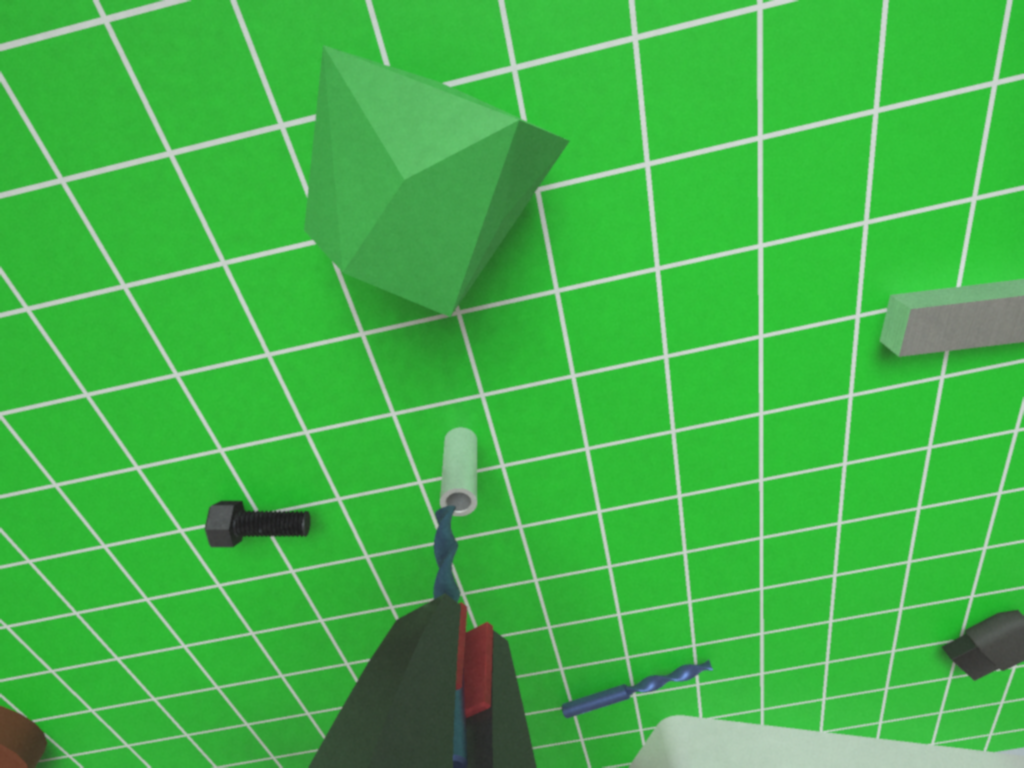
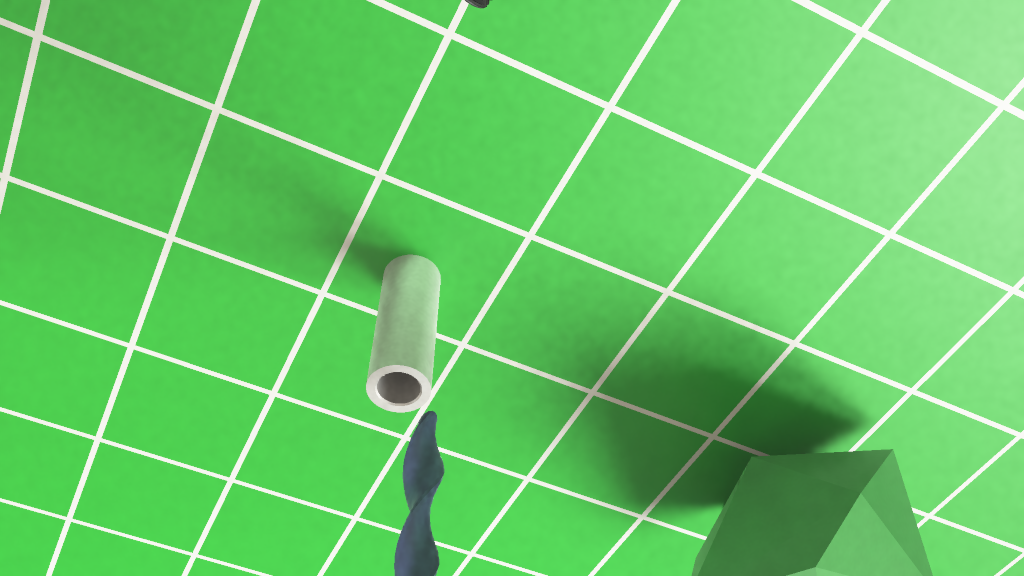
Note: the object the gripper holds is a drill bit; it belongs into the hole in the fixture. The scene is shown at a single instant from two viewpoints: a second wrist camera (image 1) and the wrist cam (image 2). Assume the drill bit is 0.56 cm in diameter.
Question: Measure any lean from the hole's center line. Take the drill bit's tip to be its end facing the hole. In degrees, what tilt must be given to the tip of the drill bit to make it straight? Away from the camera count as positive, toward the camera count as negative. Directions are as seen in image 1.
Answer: -3°
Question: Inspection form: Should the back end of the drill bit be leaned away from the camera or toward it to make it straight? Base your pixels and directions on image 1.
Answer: The back end should be leaned 3° away from the camera.
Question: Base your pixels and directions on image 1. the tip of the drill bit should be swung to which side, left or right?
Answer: right
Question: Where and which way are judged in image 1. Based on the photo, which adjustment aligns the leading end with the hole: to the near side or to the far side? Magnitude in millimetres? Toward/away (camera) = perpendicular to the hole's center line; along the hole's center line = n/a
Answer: 3.3 mm to the far side
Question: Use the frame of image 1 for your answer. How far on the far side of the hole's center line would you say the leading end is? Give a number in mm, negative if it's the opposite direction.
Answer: -3.3
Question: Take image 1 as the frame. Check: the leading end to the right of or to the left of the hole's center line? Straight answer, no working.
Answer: left
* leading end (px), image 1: [445, 510]
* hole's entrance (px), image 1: [458, 502]
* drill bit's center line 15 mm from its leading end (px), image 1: [446, 554]
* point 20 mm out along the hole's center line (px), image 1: [456, 561]
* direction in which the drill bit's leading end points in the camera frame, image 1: [-0.11, -0.48, 0.87]
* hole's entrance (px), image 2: [398, 389]
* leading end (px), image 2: [427, 423]
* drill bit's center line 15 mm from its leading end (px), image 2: [420, 512]
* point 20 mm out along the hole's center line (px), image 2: [385, 496]
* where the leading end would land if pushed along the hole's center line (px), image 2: [430, 389]
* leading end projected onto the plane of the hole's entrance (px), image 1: [446, 492]
